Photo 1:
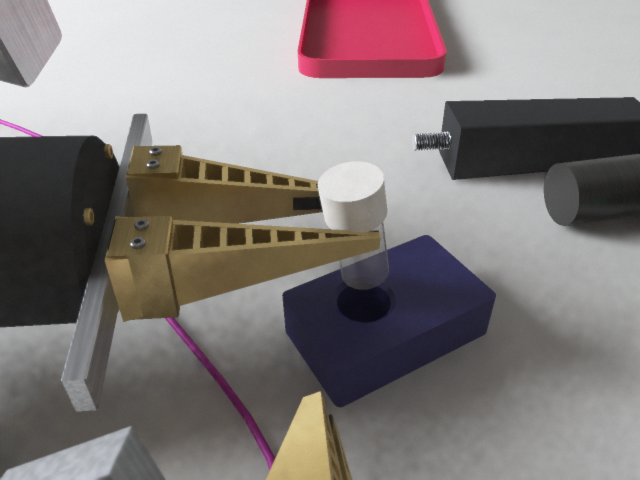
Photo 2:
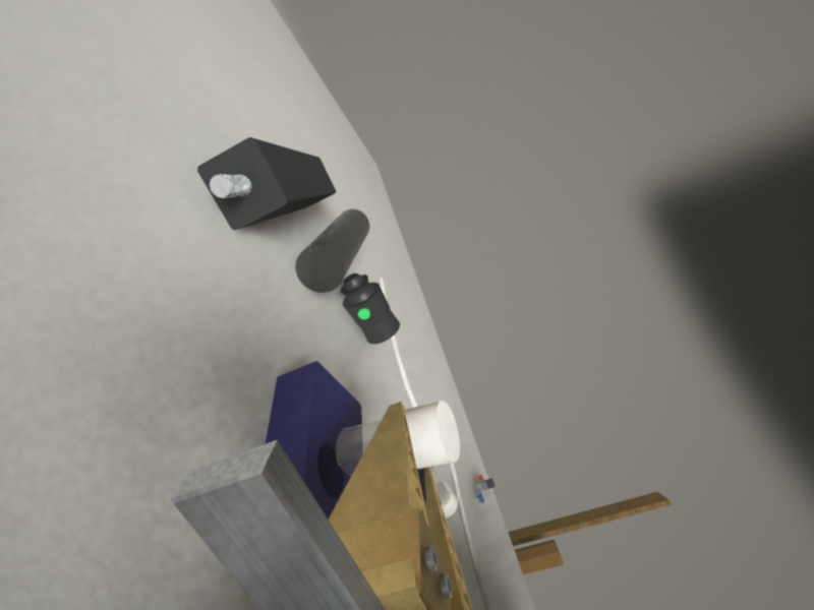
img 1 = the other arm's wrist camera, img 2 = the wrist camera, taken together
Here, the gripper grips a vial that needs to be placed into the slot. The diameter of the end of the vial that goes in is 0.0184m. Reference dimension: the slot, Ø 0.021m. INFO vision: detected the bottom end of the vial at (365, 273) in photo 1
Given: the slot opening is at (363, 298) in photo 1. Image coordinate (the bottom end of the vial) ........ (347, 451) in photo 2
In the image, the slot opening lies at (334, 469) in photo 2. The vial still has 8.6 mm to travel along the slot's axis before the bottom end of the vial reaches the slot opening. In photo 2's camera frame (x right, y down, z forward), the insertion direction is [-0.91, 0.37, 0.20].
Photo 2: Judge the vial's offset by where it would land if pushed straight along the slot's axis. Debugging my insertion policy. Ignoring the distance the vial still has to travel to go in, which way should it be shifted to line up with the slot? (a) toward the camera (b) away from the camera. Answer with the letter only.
b
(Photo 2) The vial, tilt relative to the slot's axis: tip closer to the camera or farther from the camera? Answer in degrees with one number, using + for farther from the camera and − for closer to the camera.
+6
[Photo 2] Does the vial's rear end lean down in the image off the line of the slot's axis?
yes
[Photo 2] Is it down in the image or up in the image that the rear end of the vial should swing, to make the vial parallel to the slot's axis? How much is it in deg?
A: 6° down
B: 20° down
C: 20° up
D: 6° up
D
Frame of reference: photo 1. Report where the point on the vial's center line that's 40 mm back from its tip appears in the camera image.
(352, 191)
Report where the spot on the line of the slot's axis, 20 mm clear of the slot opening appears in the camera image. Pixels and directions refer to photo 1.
(365, 260)
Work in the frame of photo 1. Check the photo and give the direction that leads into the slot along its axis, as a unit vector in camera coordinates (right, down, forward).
[0.02, 0.77, 0.64]
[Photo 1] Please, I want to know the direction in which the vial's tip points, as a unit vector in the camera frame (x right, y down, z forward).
[0.17, 0.73, 0.66]
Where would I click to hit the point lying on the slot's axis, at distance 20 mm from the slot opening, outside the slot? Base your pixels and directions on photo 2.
(377, 454)
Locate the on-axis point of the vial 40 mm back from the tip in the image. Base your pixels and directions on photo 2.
(437, 432)
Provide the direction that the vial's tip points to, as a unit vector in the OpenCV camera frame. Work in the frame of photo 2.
[-0.90, 0.30, 0.33]
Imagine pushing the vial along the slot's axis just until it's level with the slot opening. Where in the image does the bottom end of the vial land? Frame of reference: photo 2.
(329, 458)
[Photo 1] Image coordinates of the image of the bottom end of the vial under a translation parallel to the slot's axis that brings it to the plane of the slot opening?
(364, 289)
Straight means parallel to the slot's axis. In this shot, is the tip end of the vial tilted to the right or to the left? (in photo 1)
It's tilted to the right.
